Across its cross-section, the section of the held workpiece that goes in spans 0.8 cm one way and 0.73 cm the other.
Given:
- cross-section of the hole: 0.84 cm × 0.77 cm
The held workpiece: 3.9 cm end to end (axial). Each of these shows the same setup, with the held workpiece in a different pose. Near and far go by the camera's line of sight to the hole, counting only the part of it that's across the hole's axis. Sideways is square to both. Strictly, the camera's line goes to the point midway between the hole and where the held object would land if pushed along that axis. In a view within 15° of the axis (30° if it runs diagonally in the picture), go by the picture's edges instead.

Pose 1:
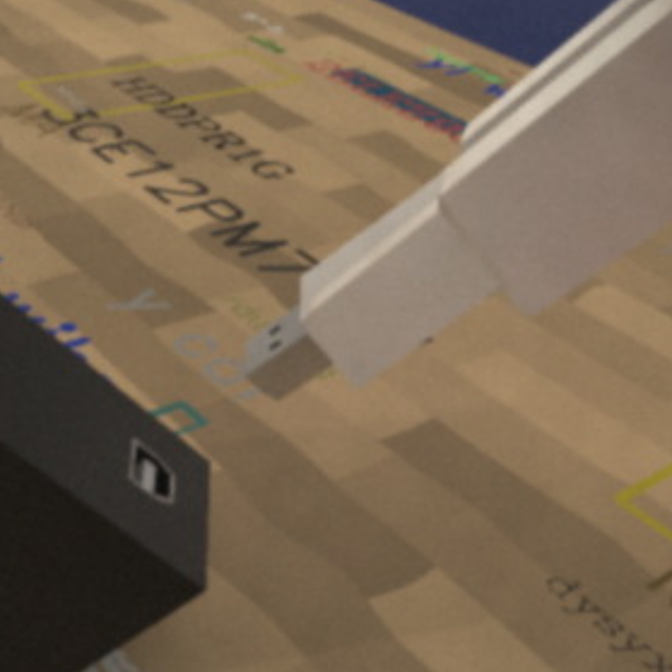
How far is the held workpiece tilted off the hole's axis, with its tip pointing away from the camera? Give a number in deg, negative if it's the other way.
1

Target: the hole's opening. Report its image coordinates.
(152, 473)

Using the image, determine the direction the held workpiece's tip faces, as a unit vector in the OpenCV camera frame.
[-0.71, 0.47, 0.52]

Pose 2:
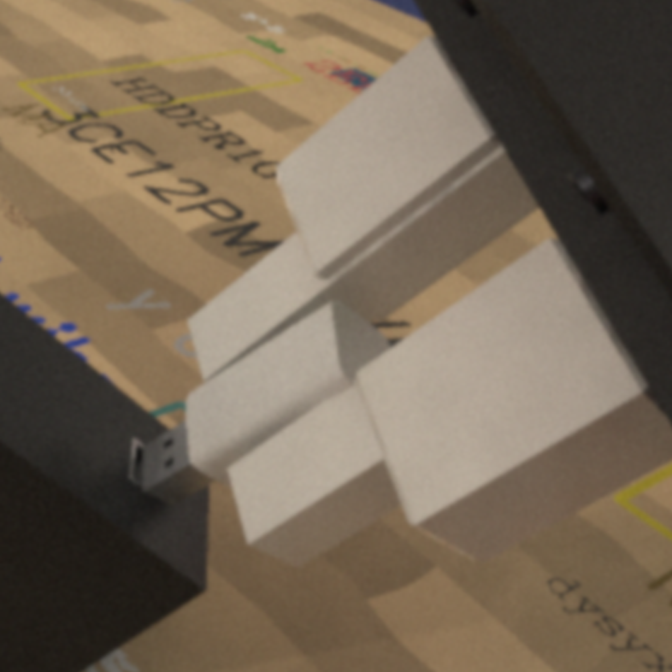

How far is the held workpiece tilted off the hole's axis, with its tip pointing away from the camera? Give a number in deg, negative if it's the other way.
8

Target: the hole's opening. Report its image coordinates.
(152, 473)

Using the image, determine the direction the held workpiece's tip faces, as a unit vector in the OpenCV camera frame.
[-0.68, 0.40, 0.62]

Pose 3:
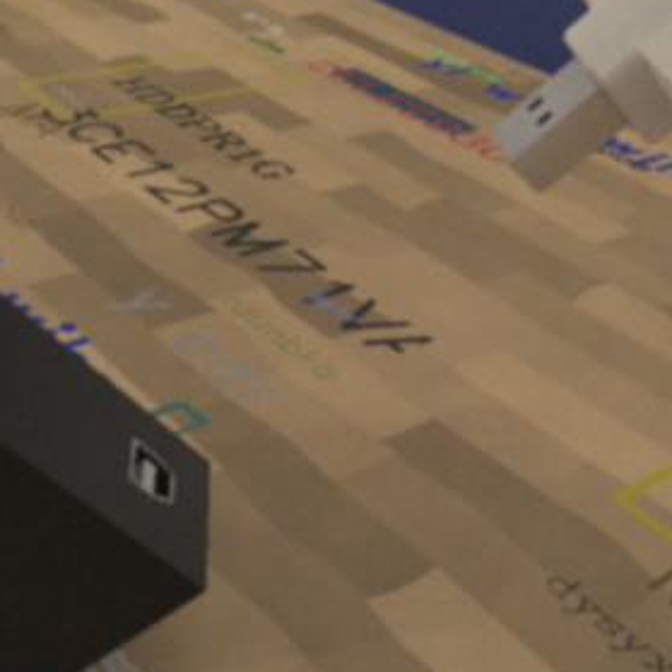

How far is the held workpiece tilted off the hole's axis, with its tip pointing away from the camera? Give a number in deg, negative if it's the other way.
1

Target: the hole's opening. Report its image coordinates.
(152, 473)

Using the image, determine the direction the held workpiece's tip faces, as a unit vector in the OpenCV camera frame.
[-0.66, 0.53, 0.53]

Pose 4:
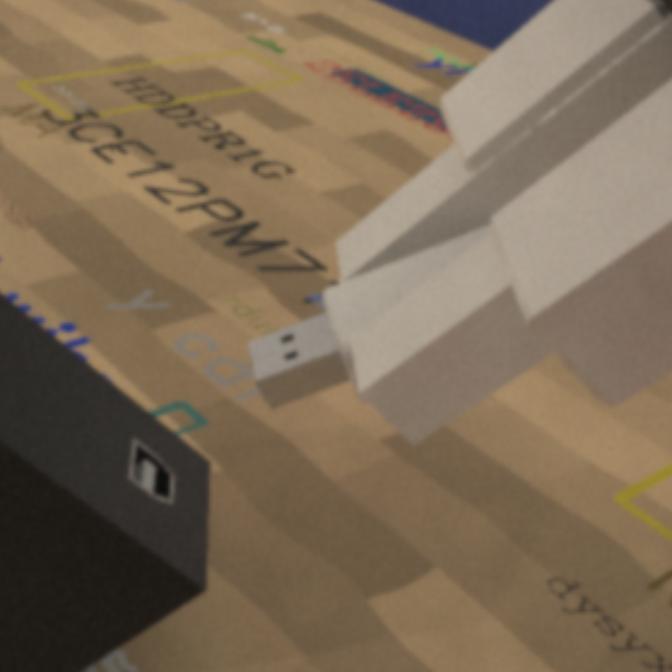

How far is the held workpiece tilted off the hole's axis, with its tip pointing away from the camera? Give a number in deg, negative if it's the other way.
-14

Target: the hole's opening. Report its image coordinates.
(152, 473)

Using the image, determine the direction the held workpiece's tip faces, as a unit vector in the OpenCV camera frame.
[-0.91, 0.32, 0.27]
